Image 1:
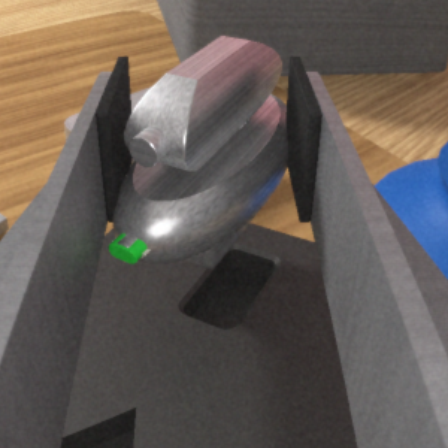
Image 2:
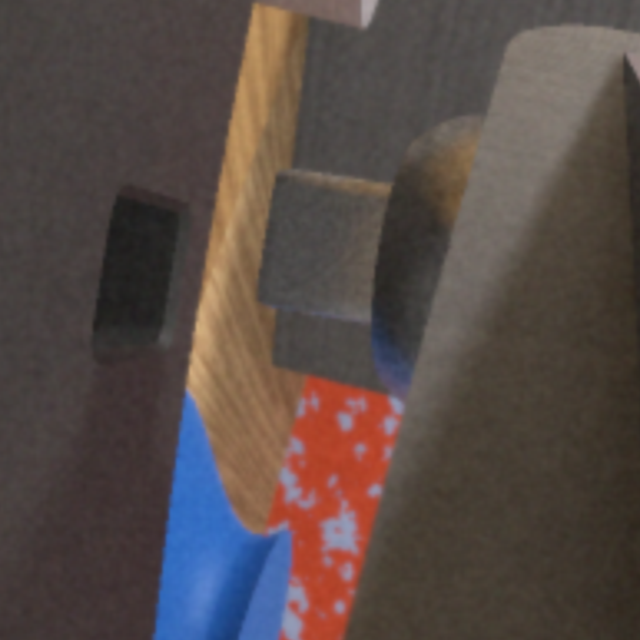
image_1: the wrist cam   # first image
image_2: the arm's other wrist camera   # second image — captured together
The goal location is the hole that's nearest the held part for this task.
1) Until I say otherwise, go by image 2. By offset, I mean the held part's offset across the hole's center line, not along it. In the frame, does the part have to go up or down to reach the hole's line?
It has to go down in the frame.
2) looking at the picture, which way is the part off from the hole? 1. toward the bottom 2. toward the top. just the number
2
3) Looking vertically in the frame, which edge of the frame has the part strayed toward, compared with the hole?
The top edge
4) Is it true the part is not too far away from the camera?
No
